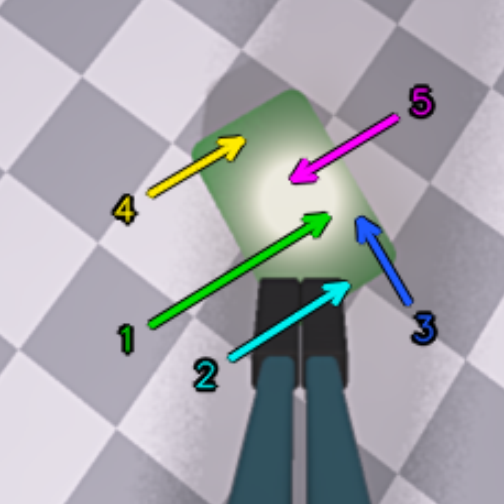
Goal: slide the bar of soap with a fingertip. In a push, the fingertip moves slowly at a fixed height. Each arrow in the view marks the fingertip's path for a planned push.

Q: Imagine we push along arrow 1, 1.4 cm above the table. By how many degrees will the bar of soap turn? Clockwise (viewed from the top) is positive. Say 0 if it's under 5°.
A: -39
